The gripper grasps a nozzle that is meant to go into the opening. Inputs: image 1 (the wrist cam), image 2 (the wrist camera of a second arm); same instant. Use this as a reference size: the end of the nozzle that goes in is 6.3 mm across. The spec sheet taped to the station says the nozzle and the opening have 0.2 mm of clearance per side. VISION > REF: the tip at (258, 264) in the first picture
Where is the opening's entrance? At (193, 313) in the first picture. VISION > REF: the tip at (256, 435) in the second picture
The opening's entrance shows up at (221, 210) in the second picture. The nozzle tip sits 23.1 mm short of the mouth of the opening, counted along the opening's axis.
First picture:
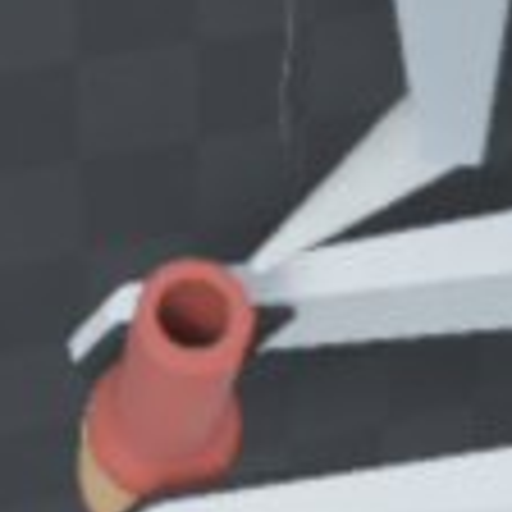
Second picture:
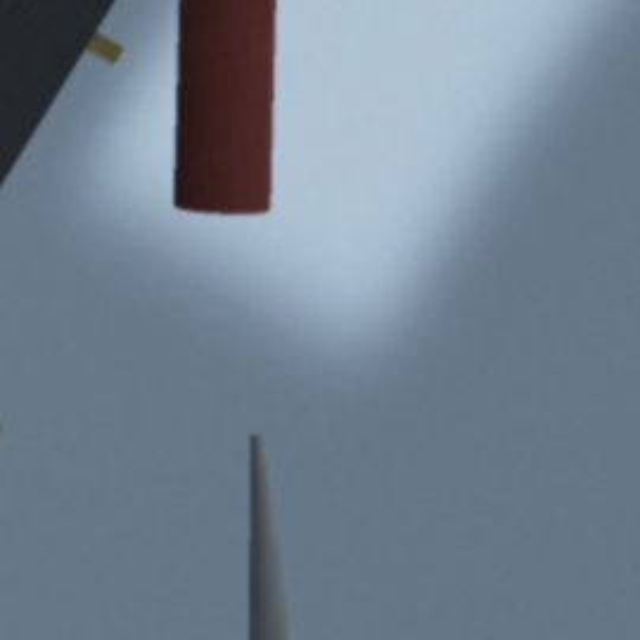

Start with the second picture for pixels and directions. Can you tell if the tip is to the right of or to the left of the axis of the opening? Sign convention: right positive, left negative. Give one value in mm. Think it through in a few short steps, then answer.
Tip at (256, 435), opening at (221, 210)
Gap along the axis ≈ 23.1 mm
Pushed straight in, it lands at (262, 213)
Its miss has a component of 40.8 px right
Scale that way ≈ 9.56 px/mm
Offset = 40.8 / 9.56 = 4.3 mm
So: 4.3

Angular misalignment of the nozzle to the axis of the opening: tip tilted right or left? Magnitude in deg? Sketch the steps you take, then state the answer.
Tip at (256, 435)
10 mm back along its center line: (263, 539)
If it were straight, that would be at (254, 531)
The difference has a component of 9.2 px right
At about 9.93 px/mm, that's 9.2 / 9.93 = 0.9 mm
Its back end leans asin(0.9 / 10) = 5° that way, so its tip points left
So: left, 5°

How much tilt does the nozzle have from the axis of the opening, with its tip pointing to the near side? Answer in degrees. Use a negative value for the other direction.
-17

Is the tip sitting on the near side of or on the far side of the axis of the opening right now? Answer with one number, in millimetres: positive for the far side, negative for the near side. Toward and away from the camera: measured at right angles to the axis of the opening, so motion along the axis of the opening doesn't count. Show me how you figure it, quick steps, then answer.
The second picture: tip at (256, 435), opening at (221, 210)
The first picture: tip at (258, 264), opening at (193, 313)
Let g be the gap along the axis, d the offset away from the second picture's camera, and s the offset to the right in the second picture
s ≈ 4.3 mm
In the second picture it looks 23.1 mm out along the axis: 0.99 g - 0.1 d = 23.1
In the first picture it looks 3.7 mm across the axis (right is positive): -0.8 d + 0.59 s = 3.7
Solving: g = 23.2 mm, d = -1.5 mm
So: -1.5
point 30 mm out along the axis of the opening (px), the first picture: (228, 188)
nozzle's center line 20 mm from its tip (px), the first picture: (380, 170)
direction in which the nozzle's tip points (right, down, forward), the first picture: [-0.46, 0.29, 0.84]
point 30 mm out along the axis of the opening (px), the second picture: (214, 492)
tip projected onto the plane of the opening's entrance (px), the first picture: (227, 352)

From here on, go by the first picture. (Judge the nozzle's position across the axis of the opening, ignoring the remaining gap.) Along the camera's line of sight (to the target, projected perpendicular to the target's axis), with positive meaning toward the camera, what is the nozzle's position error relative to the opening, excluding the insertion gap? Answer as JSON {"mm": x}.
{"mm": 2.4}

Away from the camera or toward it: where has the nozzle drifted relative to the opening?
Toward it
